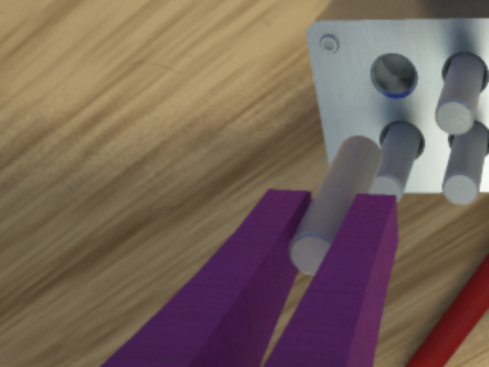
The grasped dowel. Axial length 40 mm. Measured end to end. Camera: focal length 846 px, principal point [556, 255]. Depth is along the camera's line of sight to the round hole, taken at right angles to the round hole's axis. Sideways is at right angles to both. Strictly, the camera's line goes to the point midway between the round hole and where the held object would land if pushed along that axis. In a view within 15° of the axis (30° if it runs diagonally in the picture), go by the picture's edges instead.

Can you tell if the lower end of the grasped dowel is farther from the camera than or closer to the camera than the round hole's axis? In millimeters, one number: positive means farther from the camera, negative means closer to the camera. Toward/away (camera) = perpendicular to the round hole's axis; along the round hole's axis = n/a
0.7

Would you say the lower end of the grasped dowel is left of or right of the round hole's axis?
right

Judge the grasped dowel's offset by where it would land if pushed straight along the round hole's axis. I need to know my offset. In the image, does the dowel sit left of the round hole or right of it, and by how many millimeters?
Right of it, 0.7 mm

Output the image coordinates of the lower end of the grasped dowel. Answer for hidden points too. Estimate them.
[361, 154]

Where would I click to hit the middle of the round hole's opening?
[394, 76]

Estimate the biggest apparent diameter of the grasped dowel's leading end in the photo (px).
37 px

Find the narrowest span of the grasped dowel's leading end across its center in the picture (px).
32 px

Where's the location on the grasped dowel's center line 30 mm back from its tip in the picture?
[327, 227]

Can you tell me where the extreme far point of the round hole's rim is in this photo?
[386, 92]

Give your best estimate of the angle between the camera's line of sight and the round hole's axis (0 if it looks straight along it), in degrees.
23°

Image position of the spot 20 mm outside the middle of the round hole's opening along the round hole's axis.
[379, 106]

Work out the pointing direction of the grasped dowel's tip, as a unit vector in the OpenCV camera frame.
[0.00, -0.53, 0.85]

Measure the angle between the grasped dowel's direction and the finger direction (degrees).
0°

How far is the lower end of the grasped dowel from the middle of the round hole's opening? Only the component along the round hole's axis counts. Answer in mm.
43.2 mm

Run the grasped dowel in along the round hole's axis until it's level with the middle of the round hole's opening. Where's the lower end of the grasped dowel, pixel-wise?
[395, 79]

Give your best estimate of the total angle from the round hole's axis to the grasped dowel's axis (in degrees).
0°
